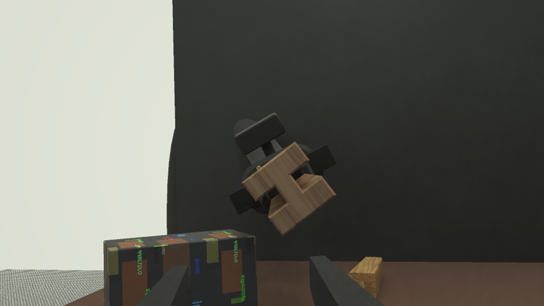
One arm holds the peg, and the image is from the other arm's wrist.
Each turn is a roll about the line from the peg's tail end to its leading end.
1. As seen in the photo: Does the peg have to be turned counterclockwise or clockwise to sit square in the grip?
Clockwise
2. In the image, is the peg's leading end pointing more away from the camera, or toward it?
Toward
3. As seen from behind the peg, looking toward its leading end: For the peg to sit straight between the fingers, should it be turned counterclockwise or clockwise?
Counterclockwise
